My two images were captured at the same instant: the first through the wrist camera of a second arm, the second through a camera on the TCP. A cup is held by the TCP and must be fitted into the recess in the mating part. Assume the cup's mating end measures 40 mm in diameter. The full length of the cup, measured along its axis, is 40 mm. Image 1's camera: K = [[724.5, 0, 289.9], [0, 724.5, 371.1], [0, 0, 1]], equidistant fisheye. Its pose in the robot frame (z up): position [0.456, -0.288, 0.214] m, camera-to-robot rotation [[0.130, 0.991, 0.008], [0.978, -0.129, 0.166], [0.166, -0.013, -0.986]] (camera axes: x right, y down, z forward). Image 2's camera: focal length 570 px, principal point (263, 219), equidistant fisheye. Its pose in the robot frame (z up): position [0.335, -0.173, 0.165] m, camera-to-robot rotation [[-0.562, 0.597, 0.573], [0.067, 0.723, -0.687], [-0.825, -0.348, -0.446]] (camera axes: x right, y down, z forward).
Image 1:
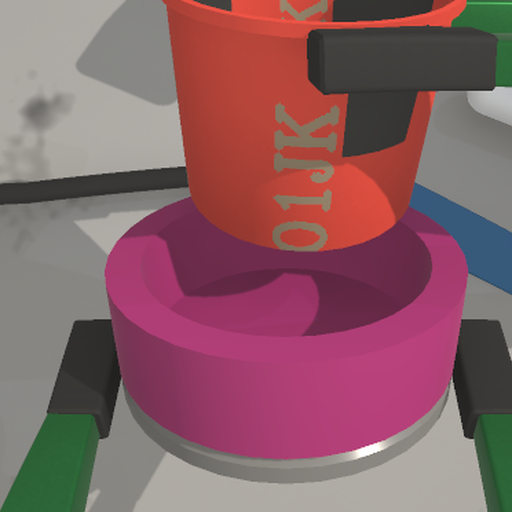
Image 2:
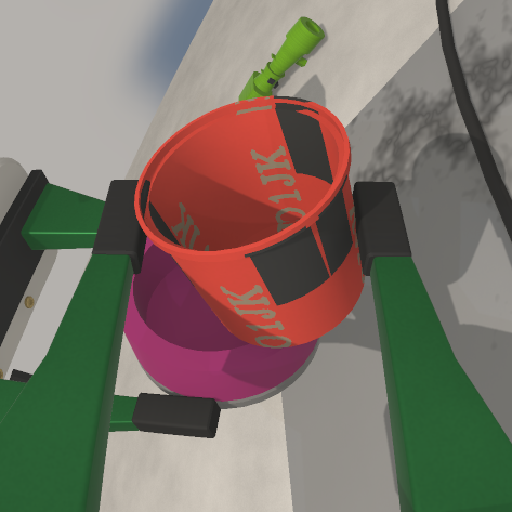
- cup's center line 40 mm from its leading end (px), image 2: (237, 166)
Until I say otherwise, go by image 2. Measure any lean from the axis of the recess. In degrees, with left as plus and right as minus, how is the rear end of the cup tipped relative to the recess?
+13°
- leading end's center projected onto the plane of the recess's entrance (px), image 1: (300, 201)
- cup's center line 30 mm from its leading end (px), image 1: (308, 25)
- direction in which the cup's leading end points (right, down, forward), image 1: [-0.03, 0.63, 0.77]
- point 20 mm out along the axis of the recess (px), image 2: (206, 226)
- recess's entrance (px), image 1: (286, 253)
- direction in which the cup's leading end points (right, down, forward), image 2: [0.29, 0.66, 0.70]
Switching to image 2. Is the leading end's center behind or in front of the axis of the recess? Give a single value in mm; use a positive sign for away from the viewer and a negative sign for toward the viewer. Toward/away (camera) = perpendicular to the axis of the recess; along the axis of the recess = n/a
-8
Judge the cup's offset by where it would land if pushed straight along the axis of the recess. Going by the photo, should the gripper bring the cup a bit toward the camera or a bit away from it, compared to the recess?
A bit away from the camera, 8 mm.
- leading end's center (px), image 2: (287, 279)
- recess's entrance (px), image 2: (216, 276)
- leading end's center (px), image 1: (300, 178)
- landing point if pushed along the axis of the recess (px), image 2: (288, 290)
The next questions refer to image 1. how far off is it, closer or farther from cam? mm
farther, 20 mm
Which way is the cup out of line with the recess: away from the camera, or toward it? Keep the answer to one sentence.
It is out of line away from the camera.
